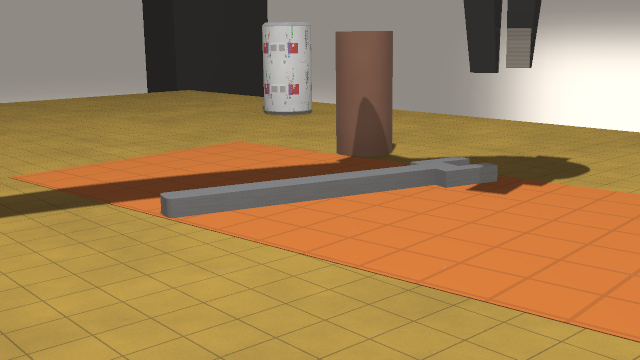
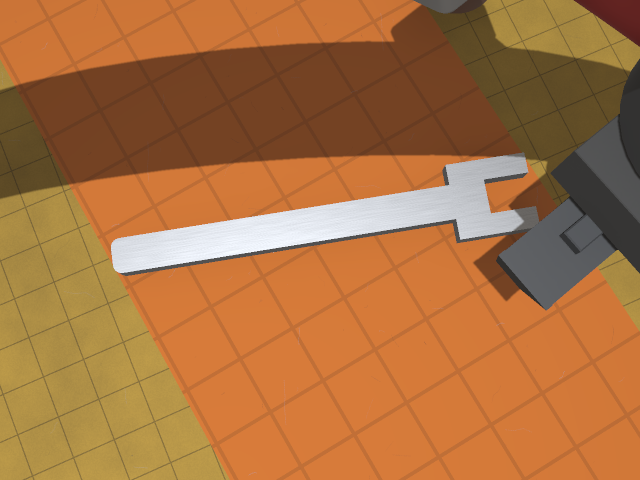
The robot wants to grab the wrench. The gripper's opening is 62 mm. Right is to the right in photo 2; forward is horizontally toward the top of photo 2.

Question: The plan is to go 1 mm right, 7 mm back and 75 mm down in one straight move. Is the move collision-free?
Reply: Yes.
